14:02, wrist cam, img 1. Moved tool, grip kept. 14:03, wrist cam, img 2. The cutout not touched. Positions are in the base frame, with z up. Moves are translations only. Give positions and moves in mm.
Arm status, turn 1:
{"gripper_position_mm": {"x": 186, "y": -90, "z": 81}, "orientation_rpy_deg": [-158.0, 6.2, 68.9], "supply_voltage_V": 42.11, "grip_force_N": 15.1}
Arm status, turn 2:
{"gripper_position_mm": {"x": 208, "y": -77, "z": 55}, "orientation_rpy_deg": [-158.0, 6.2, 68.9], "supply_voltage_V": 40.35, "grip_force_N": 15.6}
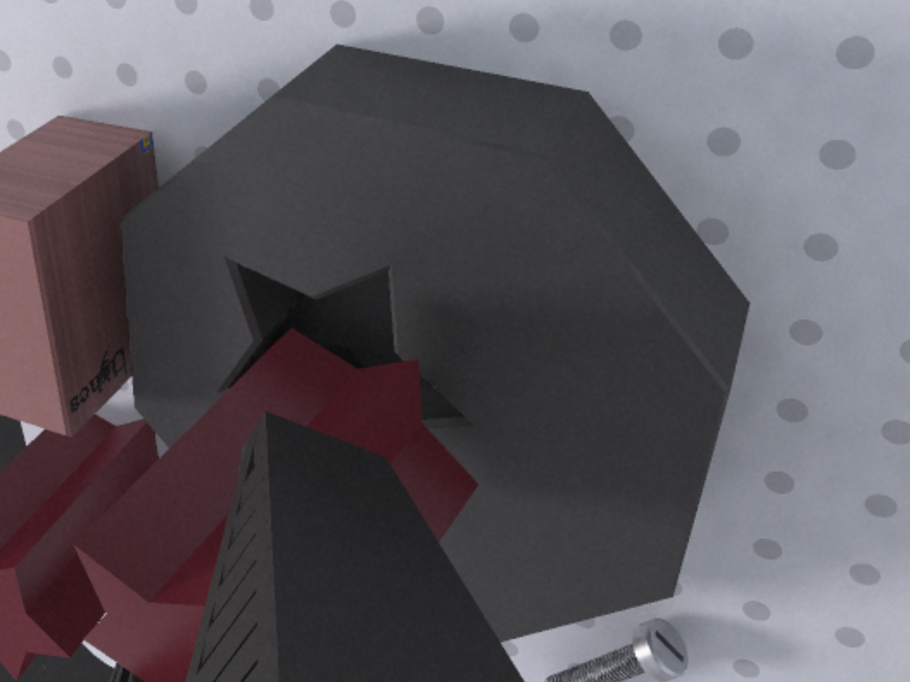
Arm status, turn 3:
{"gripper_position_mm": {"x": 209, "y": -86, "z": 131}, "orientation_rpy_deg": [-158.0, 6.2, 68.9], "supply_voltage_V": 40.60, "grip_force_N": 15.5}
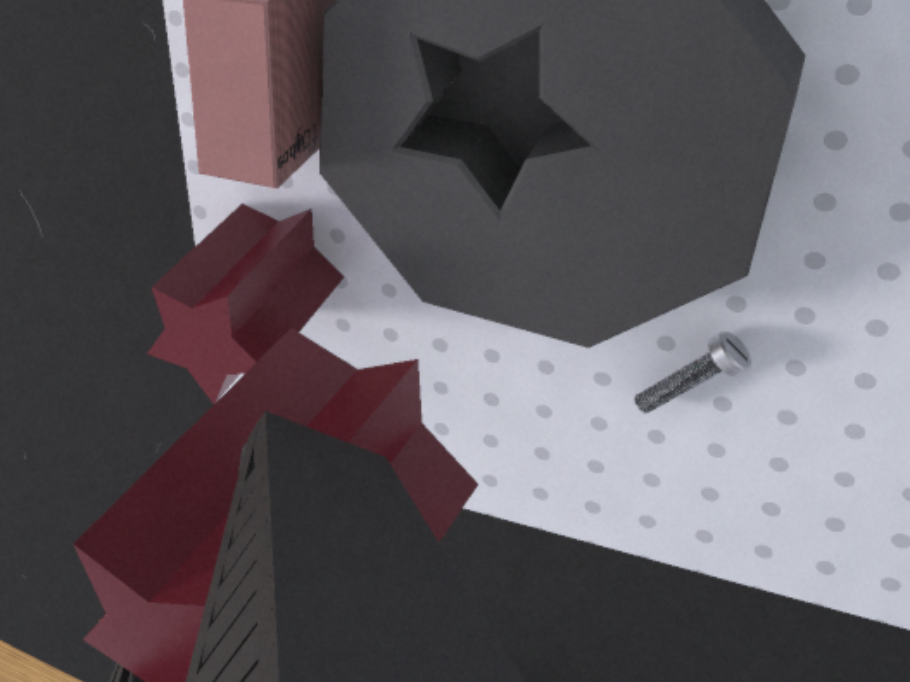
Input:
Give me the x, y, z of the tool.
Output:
{"x": 209, "y": -86, "z": 131}
